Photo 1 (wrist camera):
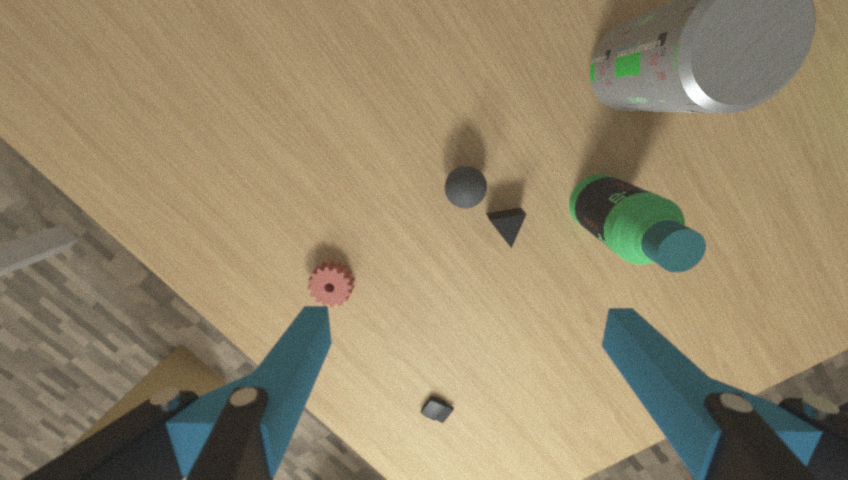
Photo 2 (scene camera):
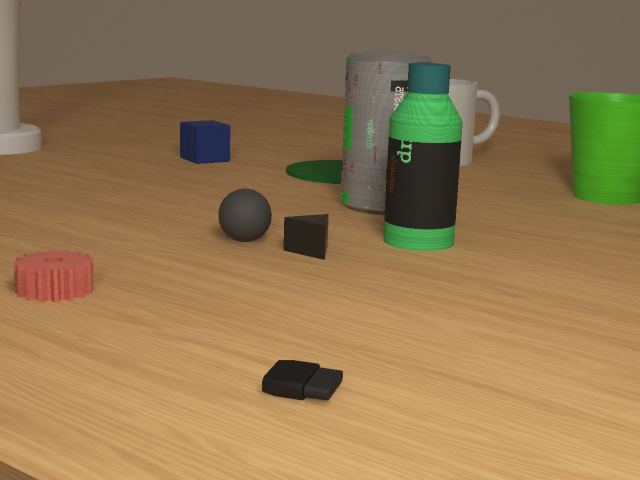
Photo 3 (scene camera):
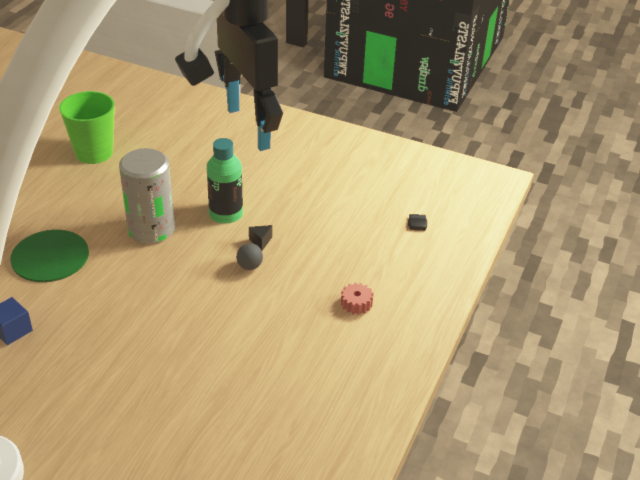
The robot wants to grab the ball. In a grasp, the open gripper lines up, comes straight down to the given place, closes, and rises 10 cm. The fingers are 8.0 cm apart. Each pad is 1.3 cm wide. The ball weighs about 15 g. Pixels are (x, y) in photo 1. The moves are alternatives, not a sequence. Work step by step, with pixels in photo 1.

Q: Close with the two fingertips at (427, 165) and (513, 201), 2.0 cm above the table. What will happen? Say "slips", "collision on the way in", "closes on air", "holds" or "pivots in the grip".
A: Way in: clear.
The fingers overlap it by 1.6 cm from their tips.
Width at the pads: 3.5 cm
Once gripped, the pads press on it about 10° from head-on.
Weight: about 15 g
Center of mass: (465, 187), 0.5 cm horizontally from the middle of where it's gripped
The pads can hold that.
Answer: holds

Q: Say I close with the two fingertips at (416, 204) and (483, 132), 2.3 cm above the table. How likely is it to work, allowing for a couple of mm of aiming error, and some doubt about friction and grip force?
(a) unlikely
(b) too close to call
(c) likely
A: Way in: clear.
The fingers overlap it by 0.5 cm from their tips.
They only catch its edge, so the first finger pushes it aside.
Answer: a

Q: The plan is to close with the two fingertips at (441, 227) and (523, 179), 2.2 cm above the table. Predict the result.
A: Way in: clear.
The fingers overlap it by 0.9 cm from their tips.
They only catch its edge, so the first finger pushes it aside.
Answer: A finger catches its edge, and pushes it aside.

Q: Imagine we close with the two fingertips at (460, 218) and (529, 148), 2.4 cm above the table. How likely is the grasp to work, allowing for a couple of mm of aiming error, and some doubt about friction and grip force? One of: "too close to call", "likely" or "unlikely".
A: Way in: clear.
The fingers overlap it by 1.1 cm from their tips.
They only catch its edge, so the first finger pushes it aside.
Answer: unlikely

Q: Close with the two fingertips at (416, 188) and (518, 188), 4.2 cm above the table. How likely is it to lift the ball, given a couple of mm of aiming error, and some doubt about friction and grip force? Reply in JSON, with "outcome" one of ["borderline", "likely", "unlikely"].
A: Way in: clear.
Between the pads: nothing. They close 0.6 cm short of it.
Answer: {"outcome": "unlikely"}
